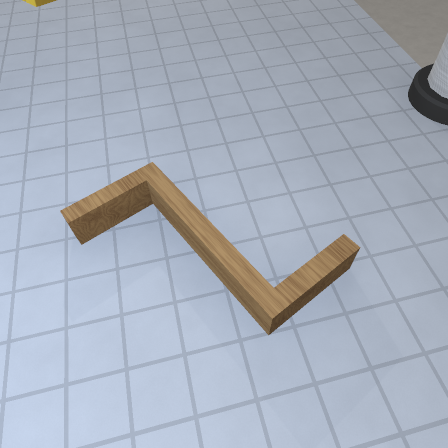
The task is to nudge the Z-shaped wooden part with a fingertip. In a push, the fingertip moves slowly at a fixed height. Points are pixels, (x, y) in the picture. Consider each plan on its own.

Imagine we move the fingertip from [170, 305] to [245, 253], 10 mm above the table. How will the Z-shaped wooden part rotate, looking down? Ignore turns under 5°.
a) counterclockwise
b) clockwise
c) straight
a

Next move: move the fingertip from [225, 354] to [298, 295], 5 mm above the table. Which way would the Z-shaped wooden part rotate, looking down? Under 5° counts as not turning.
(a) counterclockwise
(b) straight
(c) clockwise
a

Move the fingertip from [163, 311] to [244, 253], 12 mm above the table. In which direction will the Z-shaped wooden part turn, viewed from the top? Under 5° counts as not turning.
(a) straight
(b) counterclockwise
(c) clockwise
b

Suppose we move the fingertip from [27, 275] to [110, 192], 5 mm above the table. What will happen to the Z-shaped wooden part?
It slides, and turns clockwise by about 25° (seen from above).
